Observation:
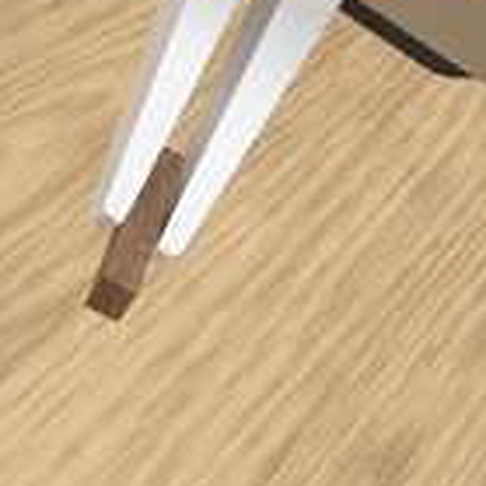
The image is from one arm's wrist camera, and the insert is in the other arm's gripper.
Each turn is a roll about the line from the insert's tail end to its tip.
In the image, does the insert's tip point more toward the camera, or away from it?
Toward
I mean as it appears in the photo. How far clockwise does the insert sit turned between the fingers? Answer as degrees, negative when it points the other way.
-9
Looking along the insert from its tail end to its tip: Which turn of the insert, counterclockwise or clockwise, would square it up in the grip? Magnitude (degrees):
Counterclockwise, 9 degrees
